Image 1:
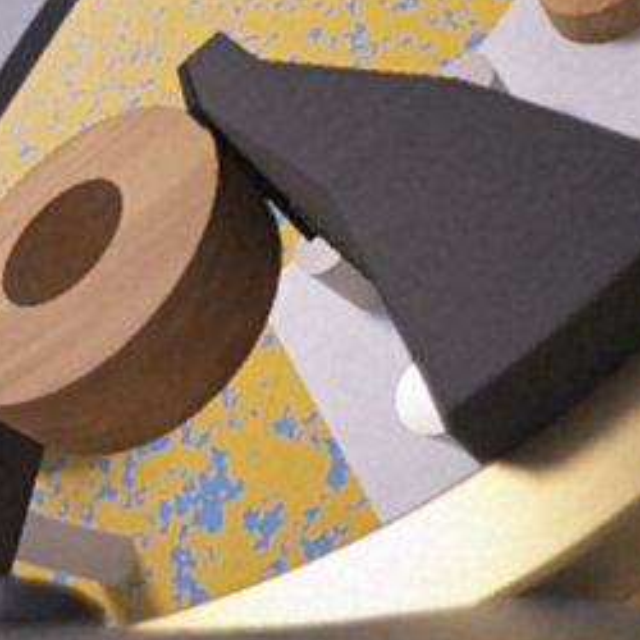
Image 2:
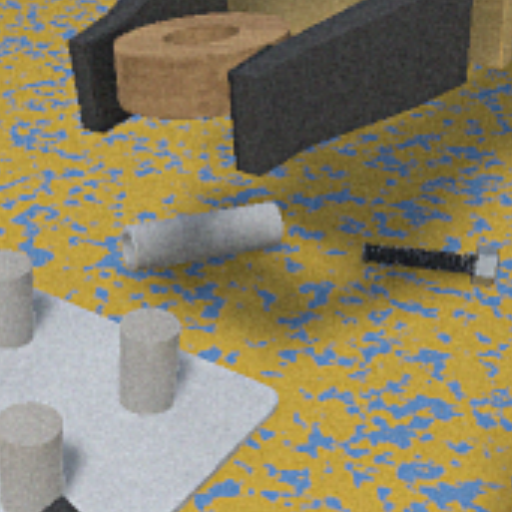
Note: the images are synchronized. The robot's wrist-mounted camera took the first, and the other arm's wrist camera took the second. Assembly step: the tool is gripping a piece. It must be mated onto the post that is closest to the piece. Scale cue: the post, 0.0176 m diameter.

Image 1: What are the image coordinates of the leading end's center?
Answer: (133, 302)
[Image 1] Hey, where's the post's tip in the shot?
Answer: (436, 391)
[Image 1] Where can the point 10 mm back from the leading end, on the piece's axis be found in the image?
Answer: (81, 258)
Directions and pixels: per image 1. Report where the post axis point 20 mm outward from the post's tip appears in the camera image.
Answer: (390, 363)
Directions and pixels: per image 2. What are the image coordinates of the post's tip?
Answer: (150, 324)
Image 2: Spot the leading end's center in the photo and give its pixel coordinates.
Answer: (204, 92)
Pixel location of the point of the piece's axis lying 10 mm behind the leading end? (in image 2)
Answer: (201, 50)
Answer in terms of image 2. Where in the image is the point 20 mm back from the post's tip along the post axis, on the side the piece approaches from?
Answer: (153, 265)
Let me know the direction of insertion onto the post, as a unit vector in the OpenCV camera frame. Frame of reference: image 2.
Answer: [0.02, 0.78, 0.63]
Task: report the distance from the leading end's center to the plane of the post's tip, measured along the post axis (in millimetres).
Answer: 72
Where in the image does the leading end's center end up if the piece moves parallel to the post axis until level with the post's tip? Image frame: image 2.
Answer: (185, 333)
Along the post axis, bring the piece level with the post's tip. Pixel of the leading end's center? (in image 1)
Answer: (402, 435)
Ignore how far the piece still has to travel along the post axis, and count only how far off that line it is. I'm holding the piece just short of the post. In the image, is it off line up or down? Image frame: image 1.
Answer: down
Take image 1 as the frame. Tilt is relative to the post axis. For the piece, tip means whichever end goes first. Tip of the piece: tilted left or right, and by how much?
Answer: Left by 10°
